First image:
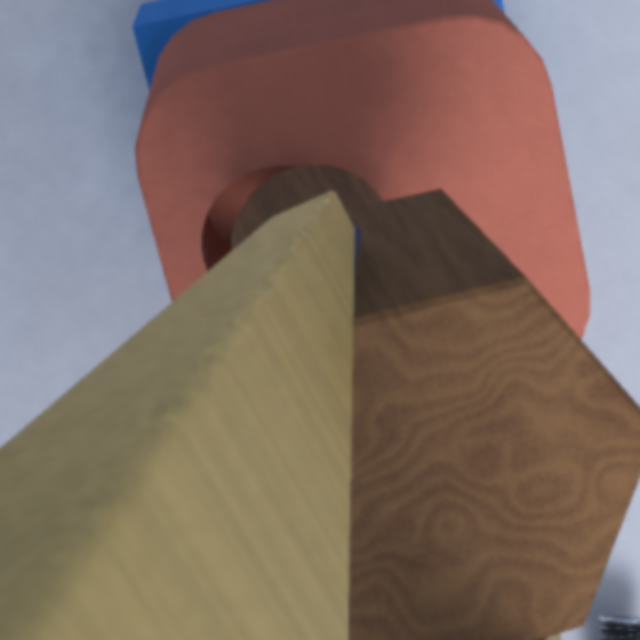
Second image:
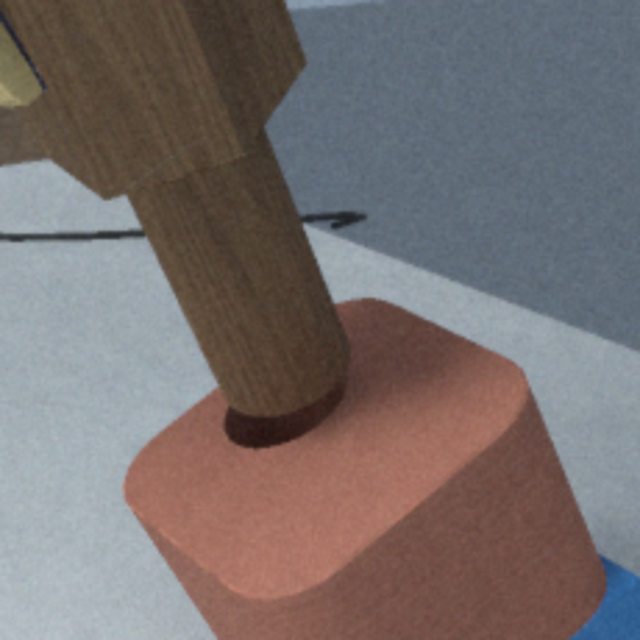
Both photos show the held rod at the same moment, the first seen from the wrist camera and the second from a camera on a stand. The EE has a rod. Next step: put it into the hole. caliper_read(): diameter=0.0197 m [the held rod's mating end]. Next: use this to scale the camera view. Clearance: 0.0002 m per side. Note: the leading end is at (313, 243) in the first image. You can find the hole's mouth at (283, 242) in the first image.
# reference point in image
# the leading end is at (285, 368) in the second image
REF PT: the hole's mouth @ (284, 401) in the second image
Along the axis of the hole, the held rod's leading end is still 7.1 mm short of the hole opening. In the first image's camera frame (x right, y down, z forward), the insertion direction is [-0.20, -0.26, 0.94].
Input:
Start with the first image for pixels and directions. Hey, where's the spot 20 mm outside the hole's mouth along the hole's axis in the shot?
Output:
(286, 296)

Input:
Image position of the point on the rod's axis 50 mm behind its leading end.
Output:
(391, 383)

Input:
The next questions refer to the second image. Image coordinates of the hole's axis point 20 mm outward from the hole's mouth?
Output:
(226, 295)

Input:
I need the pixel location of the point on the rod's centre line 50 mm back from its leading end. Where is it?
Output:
(151, 63)

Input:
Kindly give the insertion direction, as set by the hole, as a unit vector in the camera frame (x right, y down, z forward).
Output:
[0.38, 0.65, 0.66]

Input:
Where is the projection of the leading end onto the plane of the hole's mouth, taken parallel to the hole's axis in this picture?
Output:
(305, 404)

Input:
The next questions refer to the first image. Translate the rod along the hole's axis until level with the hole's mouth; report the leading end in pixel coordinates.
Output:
(311, 225)

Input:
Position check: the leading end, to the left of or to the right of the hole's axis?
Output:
Right

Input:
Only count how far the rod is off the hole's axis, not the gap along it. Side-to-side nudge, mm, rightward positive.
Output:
-3.7 mm

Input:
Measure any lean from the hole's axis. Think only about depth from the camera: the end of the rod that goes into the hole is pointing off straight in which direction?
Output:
Away from the camera

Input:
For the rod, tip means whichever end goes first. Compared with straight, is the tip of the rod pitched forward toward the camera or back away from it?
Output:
The tip is pitched back away from the camera.

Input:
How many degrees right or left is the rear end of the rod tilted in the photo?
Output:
6° right.

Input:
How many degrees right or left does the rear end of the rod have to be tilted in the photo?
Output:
6° left.
